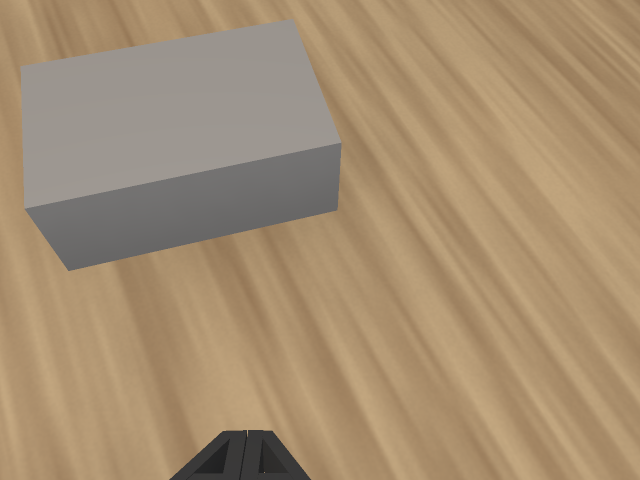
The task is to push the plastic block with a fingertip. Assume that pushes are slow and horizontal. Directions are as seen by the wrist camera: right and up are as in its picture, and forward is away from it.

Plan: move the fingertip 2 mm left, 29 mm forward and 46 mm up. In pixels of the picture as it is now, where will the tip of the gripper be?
(256, 174)

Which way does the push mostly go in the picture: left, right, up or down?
up

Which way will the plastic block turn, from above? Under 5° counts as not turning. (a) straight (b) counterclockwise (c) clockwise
b
